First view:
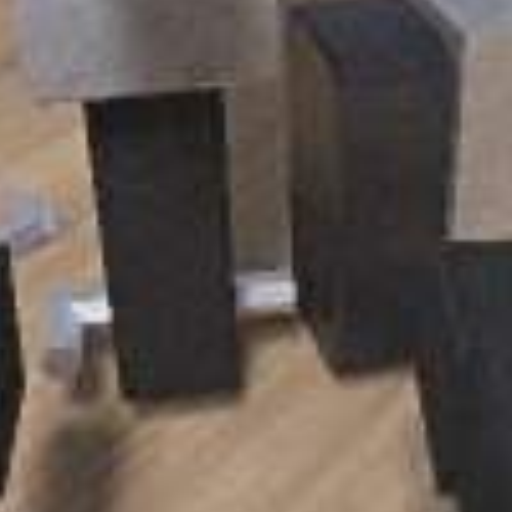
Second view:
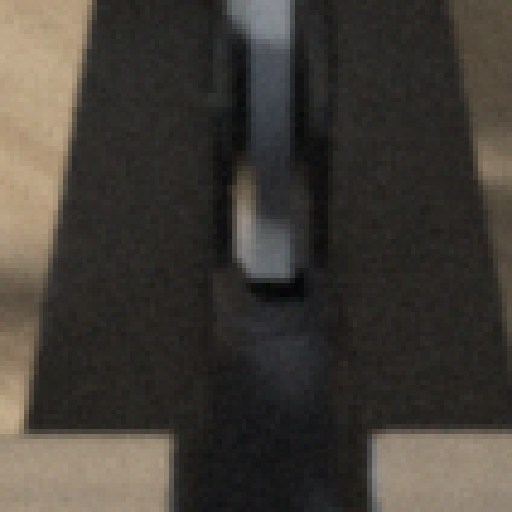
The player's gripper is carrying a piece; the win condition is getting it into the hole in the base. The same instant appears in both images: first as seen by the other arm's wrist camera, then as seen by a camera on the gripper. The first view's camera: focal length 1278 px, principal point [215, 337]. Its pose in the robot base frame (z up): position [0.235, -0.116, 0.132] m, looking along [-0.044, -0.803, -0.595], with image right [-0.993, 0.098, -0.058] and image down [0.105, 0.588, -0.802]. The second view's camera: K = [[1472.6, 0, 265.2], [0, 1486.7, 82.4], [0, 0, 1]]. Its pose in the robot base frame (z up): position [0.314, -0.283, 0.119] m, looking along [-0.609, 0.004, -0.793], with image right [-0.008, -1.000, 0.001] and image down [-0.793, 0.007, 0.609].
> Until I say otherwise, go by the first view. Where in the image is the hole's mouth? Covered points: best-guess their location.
[308, 285]

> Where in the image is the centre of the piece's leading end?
[294, 289]

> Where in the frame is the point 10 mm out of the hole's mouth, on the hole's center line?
[248, 295]

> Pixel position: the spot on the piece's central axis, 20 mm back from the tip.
[169, 302]

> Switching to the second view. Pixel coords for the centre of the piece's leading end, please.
[271, 260]

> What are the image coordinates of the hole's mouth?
[281, 278]

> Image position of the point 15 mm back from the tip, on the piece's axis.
[271, 140]

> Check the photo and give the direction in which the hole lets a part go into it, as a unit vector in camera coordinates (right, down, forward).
[0.13, 0.79, 0.60]

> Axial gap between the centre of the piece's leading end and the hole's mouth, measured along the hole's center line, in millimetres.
2.6 mm

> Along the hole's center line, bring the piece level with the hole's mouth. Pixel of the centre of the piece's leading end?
[275, 279]

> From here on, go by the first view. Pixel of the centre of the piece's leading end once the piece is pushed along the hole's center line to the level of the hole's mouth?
[310, 286]

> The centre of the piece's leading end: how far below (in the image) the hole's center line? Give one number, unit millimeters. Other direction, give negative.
0.3

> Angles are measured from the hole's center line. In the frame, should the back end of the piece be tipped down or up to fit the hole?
down

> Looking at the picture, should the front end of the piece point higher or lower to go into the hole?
higher

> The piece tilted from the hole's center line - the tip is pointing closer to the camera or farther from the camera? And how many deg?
6° closer

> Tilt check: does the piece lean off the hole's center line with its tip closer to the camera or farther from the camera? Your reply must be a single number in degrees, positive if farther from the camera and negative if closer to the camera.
-6

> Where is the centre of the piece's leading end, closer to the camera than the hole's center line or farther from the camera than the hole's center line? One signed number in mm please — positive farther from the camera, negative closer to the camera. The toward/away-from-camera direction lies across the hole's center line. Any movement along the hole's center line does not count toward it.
-0.6
